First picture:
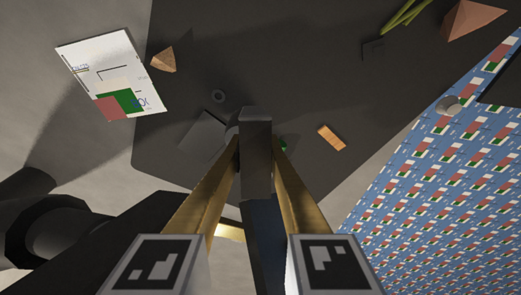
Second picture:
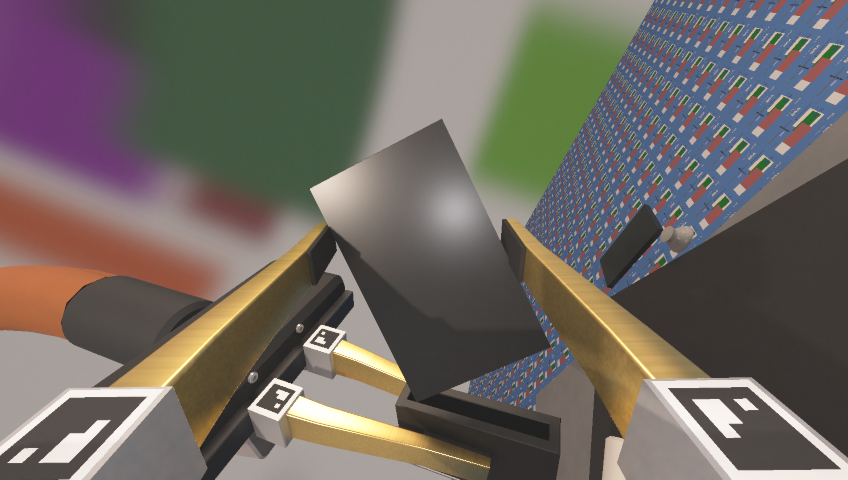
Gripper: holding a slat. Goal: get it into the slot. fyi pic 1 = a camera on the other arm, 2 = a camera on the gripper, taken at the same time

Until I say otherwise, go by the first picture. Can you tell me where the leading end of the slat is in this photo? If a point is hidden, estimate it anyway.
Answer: (261,196)
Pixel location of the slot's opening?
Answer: (254,173)
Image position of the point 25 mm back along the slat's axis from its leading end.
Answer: (269,233)
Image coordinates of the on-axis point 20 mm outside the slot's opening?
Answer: (255,200)
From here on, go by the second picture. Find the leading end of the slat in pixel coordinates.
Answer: (481,371)
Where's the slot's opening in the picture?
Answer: (474,410)
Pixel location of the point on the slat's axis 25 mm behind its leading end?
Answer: (454,317)
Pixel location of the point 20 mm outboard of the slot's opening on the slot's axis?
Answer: (474,376)
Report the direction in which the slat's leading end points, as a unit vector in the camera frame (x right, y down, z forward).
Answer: [0.44, 0.90, 0.04]
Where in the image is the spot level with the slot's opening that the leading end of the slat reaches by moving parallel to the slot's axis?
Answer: (481,402)
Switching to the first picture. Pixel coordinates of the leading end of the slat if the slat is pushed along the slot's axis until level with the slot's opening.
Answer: (261,172)
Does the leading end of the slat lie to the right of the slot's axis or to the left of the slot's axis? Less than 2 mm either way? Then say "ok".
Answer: Right
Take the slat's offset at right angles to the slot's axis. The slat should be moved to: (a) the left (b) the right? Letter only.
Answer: a
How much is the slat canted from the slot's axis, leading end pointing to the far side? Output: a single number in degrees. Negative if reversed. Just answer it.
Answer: 29
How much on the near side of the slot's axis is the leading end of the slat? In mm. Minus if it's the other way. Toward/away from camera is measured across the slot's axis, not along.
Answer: -2
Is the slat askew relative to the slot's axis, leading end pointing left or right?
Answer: Left
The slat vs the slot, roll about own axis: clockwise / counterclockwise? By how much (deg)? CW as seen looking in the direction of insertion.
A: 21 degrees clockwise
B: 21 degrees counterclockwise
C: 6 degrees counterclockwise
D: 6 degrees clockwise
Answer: B
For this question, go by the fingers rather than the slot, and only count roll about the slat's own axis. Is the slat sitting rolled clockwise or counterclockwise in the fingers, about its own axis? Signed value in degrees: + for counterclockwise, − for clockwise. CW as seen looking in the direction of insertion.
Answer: -6
